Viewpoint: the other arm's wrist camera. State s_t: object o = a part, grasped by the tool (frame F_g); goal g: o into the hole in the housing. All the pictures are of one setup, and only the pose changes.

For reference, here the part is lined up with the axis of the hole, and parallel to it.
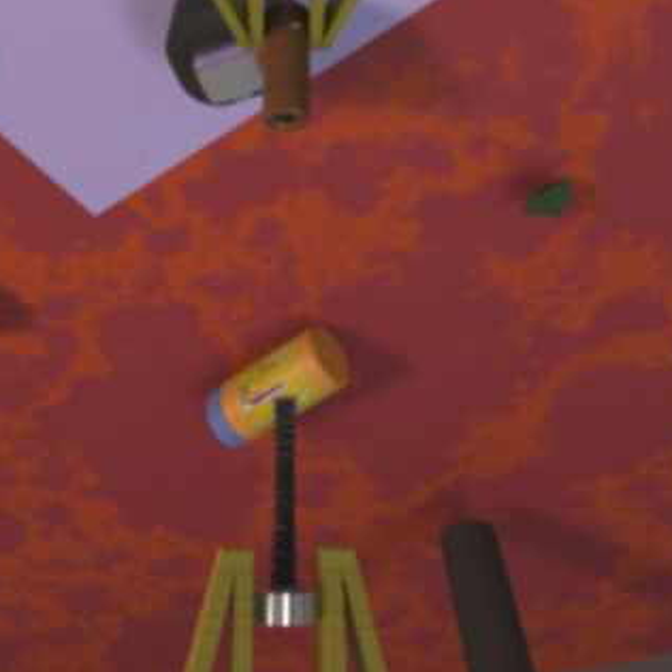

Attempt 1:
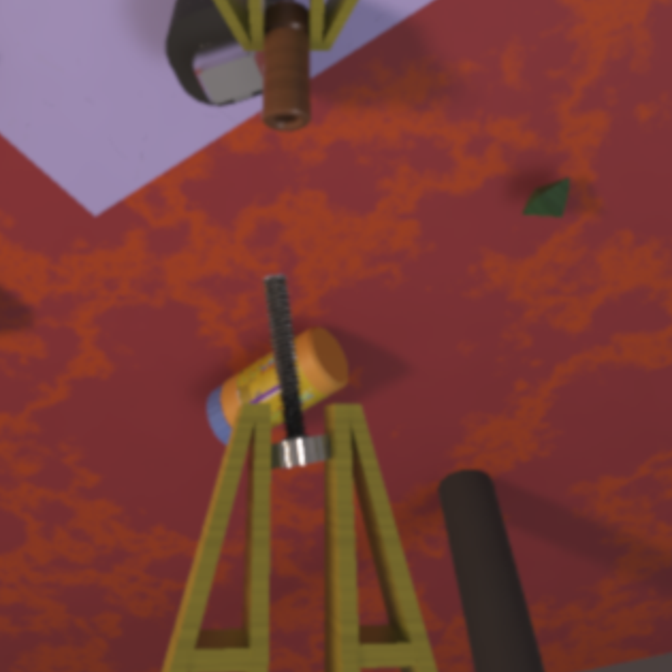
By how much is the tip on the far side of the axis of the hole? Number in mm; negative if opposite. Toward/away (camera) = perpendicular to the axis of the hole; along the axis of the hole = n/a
-0.2
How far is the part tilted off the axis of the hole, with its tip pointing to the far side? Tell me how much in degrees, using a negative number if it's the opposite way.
-2
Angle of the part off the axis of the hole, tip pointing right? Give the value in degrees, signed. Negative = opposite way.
-9
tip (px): (274, 277)
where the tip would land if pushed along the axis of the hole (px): (276, 121)
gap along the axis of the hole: 27.1 mm

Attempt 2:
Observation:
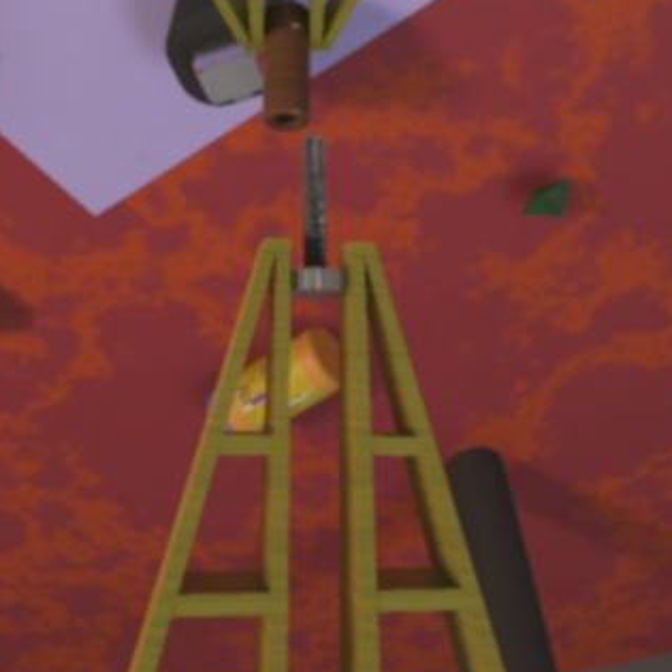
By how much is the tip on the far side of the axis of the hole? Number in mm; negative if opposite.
-1.5
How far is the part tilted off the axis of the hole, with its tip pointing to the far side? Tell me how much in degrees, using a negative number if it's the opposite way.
-1
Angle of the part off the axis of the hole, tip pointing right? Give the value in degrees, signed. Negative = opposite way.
0
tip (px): (313, 138)
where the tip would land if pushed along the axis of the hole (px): (313, 118)
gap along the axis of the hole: 3.9 mm

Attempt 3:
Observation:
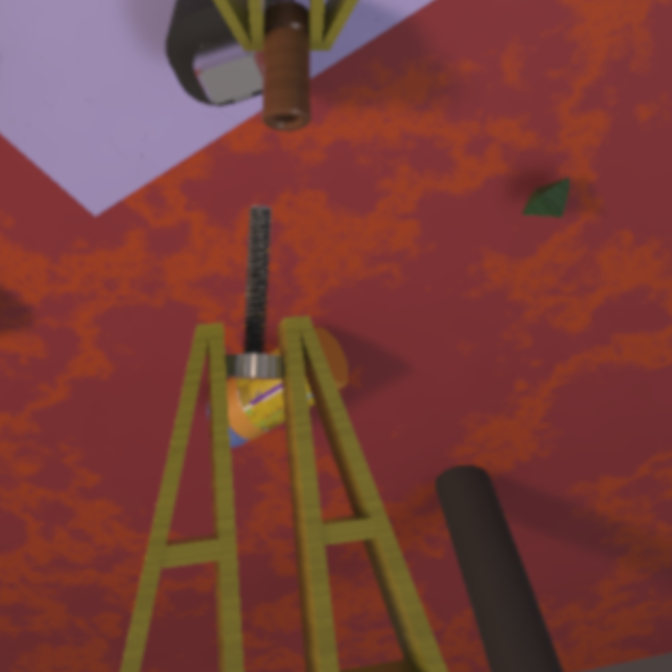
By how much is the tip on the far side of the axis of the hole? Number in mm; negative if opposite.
0.9
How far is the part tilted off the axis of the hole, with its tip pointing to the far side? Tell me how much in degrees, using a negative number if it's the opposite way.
-4
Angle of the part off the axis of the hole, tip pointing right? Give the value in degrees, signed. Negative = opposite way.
2
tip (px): (260, 208)
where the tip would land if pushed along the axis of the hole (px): (262, 123)
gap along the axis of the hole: 15.5 mm

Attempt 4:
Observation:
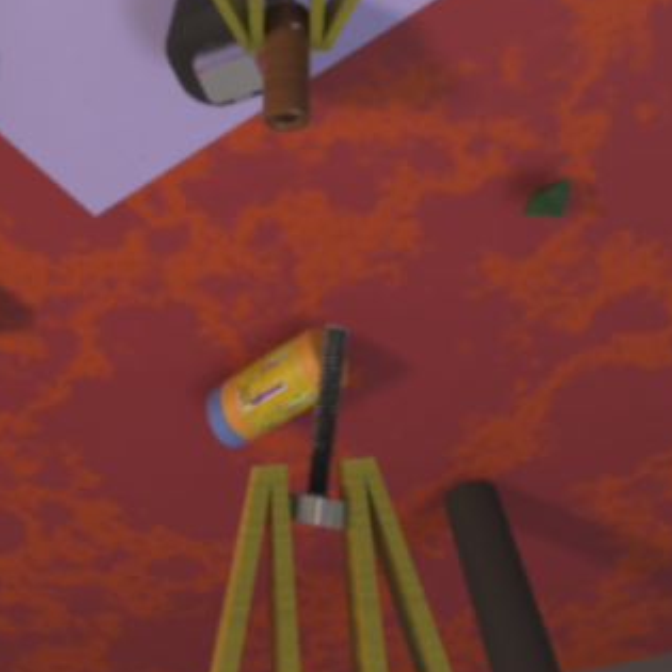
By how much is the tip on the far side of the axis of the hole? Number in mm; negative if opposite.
2.7
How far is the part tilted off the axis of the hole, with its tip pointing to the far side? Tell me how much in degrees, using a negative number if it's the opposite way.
2
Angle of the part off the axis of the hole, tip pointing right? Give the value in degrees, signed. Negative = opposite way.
9
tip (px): (336, 328)
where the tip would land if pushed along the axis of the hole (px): (331, 127)
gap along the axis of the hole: 34.3 mm

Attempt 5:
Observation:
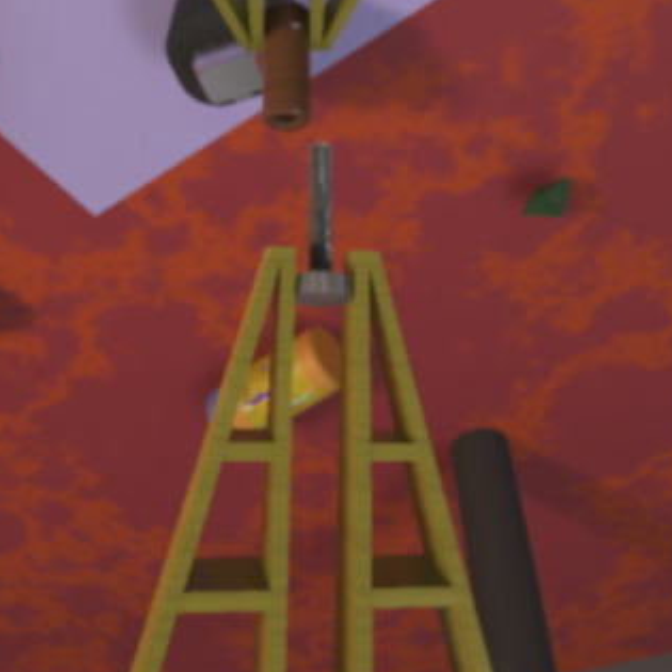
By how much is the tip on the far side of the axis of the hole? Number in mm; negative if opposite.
0.6
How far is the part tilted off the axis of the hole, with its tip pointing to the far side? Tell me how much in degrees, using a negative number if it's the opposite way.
3
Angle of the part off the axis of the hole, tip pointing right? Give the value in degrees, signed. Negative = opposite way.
1
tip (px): (320, 147)
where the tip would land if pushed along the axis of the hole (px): (320, 123)
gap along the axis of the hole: 4.7 mm
